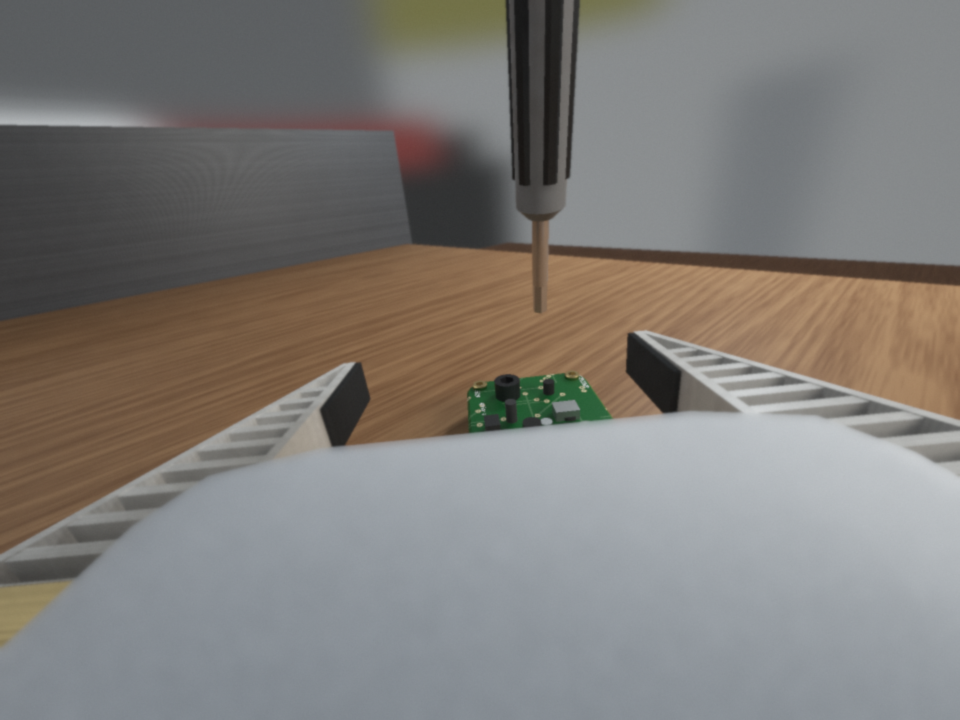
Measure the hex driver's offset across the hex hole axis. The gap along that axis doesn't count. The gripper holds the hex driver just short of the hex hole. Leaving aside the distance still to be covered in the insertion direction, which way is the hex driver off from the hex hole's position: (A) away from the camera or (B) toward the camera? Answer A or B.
B
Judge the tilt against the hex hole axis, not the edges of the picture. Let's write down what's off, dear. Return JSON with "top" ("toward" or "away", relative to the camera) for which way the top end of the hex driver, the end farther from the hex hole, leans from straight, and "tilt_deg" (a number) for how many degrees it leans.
{"top": "toward", "tilt_deg": 15}
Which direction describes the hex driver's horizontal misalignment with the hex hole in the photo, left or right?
Right
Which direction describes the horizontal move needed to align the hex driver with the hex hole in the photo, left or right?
Left
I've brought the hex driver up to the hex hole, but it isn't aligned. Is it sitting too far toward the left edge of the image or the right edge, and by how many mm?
The right edge, 13 mm
